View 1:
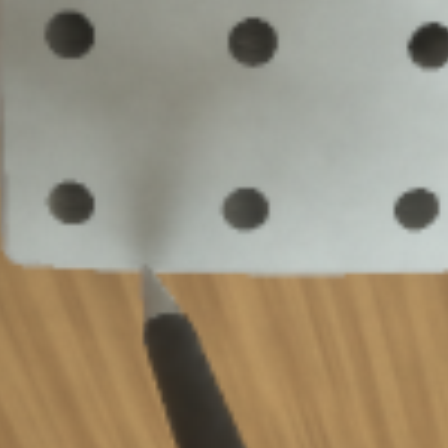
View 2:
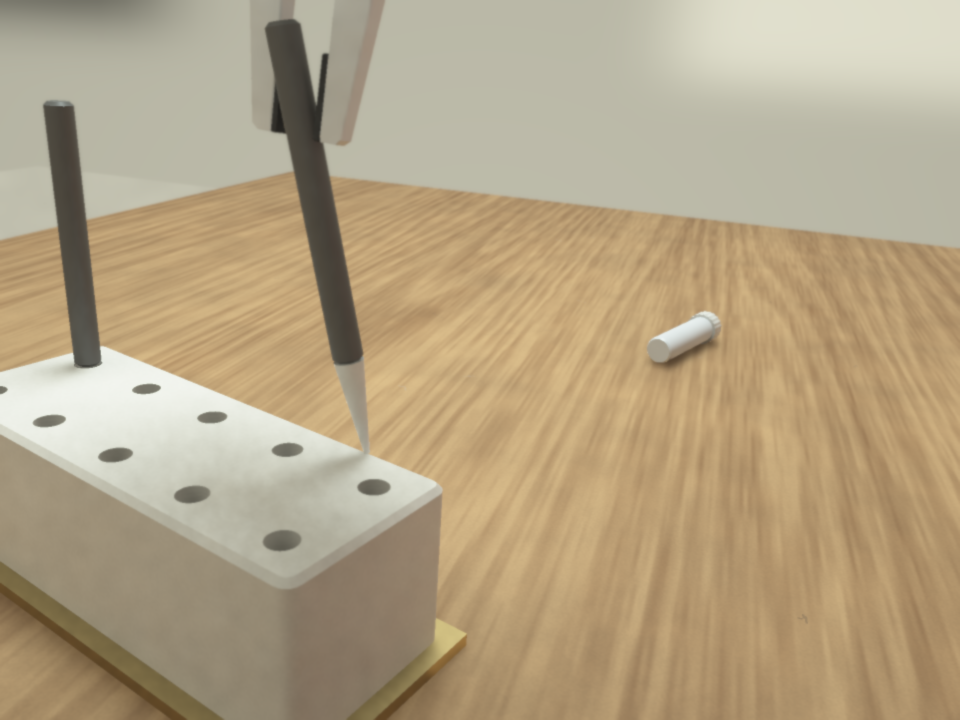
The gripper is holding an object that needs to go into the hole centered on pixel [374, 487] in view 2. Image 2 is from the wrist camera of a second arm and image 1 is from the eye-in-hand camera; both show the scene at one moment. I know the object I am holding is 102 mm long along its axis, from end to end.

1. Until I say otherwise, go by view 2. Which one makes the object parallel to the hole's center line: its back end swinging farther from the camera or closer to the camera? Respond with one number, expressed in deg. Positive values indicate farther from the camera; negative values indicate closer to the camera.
-2

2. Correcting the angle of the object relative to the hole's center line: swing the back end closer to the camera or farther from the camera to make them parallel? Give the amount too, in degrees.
closer, 2°

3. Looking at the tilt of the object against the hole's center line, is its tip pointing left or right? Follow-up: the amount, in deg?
right, 11°

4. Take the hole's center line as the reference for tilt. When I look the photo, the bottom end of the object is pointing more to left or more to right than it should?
right

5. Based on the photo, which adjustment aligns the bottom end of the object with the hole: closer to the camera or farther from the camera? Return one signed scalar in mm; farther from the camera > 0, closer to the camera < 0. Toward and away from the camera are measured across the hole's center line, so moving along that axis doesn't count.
-16.8

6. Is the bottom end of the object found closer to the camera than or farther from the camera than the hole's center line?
farther

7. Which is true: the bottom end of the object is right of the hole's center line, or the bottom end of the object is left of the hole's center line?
left

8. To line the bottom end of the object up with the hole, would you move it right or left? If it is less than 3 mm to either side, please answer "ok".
ok
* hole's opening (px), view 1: (71, 203)
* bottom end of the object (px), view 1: (145, 268)
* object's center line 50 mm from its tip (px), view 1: (199, 418)
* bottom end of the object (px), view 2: (366, 452)
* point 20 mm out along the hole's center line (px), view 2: (375, 409)
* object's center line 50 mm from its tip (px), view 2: (329, 261)
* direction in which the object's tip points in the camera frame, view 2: [0.13, 0.93, 0.34]
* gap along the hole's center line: 0.3 mm
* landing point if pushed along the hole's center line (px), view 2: (366, 453)
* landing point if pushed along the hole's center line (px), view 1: (145, 267)

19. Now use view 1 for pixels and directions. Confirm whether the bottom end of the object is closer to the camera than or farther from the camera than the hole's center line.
farther

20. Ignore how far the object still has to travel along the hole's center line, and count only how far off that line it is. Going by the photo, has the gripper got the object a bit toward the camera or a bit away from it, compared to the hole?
A bit away from the camera, 9.4 mm.
